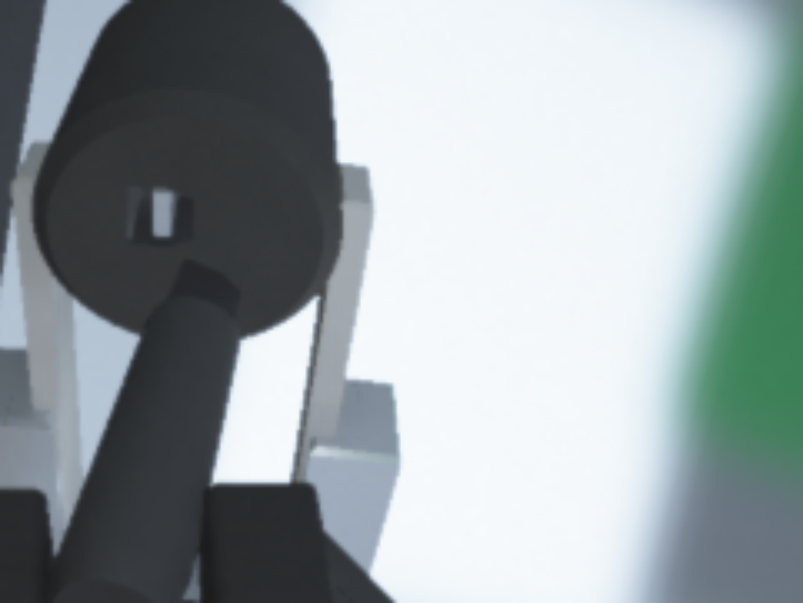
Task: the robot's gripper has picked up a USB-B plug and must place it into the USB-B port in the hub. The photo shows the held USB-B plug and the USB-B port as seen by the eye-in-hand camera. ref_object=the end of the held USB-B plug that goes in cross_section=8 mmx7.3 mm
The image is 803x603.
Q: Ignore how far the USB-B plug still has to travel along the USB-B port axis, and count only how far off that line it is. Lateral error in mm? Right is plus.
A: 6.3 mm
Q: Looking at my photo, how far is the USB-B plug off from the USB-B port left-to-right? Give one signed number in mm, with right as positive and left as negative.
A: +6.3 mm
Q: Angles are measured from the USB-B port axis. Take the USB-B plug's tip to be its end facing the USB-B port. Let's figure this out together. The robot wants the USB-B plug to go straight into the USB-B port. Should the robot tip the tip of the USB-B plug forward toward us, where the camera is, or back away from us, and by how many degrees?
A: Forward toward us, 11 degrees.
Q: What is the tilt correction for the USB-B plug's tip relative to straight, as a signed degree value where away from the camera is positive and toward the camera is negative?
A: -11°
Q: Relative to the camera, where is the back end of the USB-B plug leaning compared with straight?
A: Toward the camera
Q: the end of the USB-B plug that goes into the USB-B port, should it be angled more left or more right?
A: left
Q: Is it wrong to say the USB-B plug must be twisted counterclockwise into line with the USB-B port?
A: No
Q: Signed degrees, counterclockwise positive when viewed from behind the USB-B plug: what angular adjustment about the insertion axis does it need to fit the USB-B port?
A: +18
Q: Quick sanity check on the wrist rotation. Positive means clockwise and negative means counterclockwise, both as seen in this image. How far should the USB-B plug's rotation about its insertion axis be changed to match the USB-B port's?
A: -18°
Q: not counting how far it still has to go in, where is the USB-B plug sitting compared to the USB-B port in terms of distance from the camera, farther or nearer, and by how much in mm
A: farther, 2.6 mm
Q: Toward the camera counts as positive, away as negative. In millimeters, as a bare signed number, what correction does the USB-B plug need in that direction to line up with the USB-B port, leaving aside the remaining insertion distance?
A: 2.6
